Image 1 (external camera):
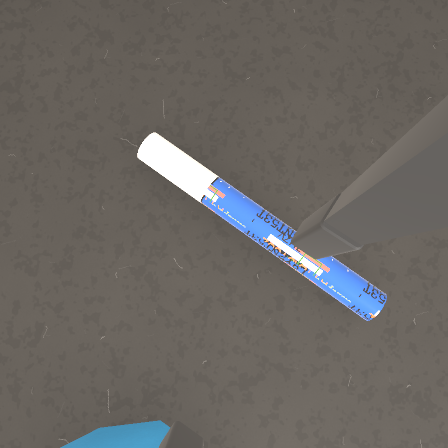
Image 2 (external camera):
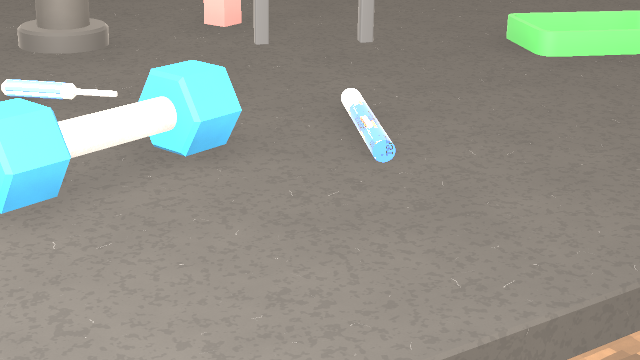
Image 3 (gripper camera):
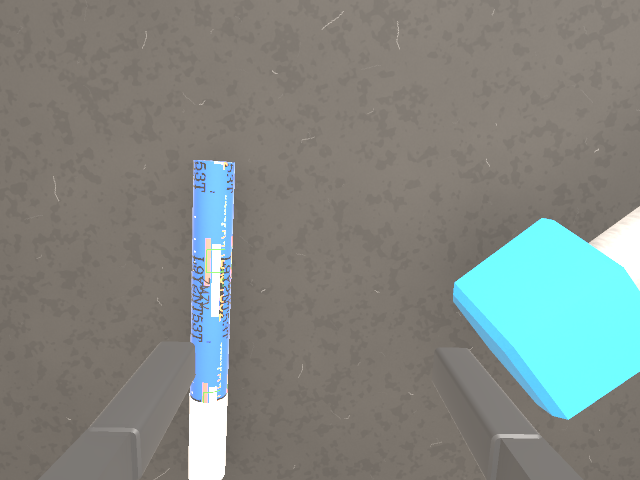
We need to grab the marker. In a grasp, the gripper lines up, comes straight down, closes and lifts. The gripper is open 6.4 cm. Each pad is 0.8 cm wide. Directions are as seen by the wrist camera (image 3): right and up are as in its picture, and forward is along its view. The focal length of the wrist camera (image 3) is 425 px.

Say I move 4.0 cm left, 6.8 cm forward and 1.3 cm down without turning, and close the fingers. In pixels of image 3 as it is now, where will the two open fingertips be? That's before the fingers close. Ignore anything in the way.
(149, 345) and (298, 349)

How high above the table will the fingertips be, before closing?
0.7 cm

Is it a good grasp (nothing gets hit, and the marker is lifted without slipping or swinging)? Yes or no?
Yes

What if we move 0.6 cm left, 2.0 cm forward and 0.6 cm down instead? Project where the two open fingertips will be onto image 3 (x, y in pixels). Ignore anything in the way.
(196, 362) and (398, 367)

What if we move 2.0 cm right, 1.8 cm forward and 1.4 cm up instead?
(277, 300) and (480, 305)

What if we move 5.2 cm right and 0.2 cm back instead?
(392, 362) and (629, 367)
